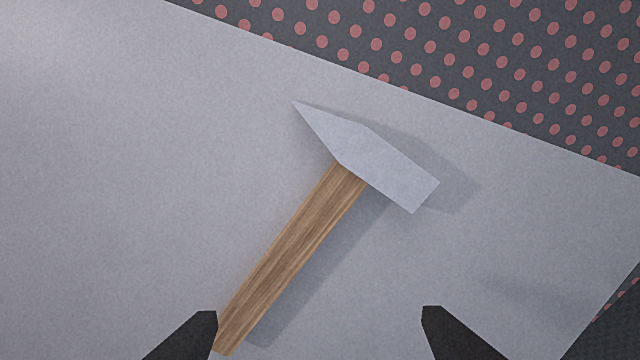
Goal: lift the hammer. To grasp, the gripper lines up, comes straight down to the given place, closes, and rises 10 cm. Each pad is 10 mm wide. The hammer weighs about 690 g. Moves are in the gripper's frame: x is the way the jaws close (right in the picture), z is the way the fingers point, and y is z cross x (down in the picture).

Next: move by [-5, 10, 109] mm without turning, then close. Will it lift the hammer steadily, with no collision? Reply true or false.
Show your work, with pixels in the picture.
Open fingertips: [259, 220] and [362, 218]
Their height above the table: 8 mm
Way in: clear.
The fingers overlap it by 14 mm from their tips.
Width at the pads: 42 mm
Once gripped, the pads press on it about 35° from head-on.
Weight: about 690 g
Center of mass: [359, 169], 56 mm horizontally from the middle of where it's gripped
That's more twist than the pads can resist.
Answer: false
